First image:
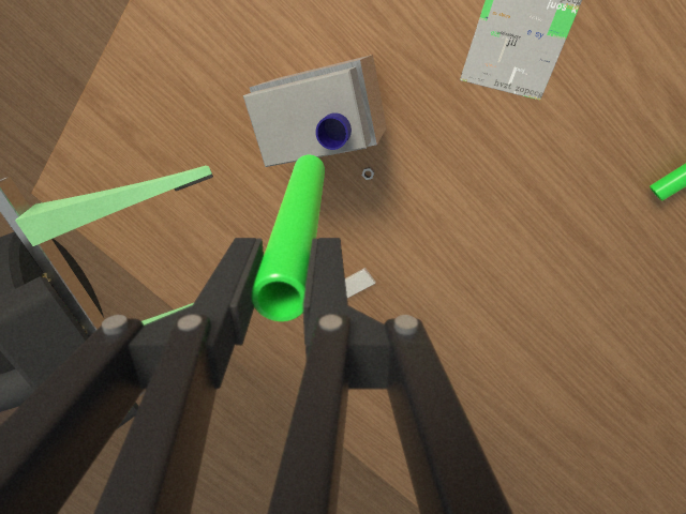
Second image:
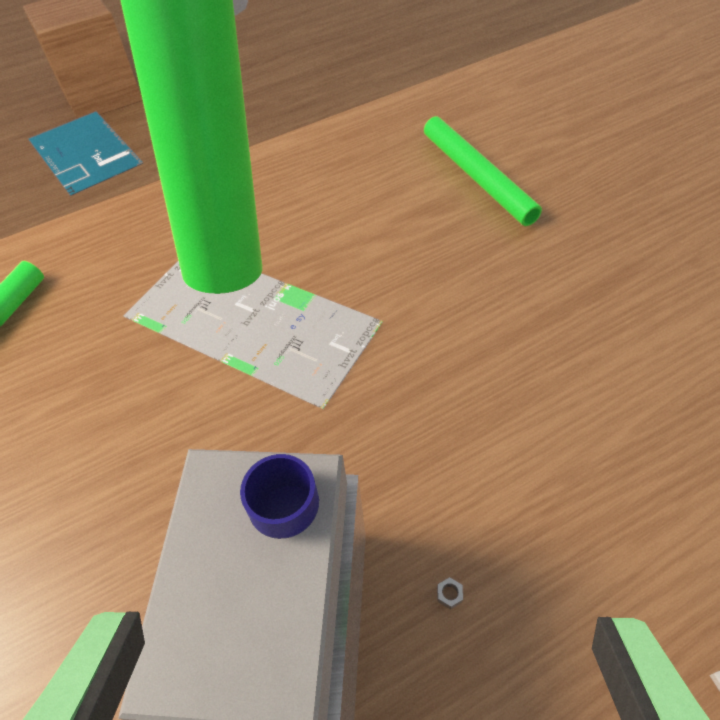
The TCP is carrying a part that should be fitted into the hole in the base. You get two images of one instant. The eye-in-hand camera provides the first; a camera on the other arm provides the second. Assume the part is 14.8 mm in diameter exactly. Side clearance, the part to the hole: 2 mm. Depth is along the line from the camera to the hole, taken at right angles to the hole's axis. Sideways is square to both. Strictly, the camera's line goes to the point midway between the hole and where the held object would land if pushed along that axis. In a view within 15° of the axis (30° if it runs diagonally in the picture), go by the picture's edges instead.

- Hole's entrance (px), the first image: (331, 133)
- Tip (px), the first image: (309, 169)
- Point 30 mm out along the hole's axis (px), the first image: (320, 144)
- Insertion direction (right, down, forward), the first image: [0.20, -0.45, 0.87]
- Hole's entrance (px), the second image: (277, 487)
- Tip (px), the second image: (222, 270)
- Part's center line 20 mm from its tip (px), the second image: (205, 167)
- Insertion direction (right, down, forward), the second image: [0.05, 0.59, 0.81]
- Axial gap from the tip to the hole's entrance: 80.0 mm
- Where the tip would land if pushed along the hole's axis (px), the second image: (286, 464)
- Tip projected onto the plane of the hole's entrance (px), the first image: (343, 133)

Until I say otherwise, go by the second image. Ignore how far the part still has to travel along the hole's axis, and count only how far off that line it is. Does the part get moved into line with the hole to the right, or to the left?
left

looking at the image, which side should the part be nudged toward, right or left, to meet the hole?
left

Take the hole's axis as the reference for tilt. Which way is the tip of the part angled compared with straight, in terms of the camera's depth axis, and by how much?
Toward the camera, 9°

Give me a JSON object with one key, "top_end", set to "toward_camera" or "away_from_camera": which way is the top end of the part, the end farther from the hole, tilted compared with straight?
{"top_end": "away_from_camera"}

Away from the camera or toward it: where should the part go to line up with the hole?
Toward it

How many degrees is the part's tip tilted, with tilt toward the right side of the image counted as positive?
-8°

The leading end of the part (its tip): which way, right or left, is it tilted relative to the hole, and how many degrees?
Left, 8°
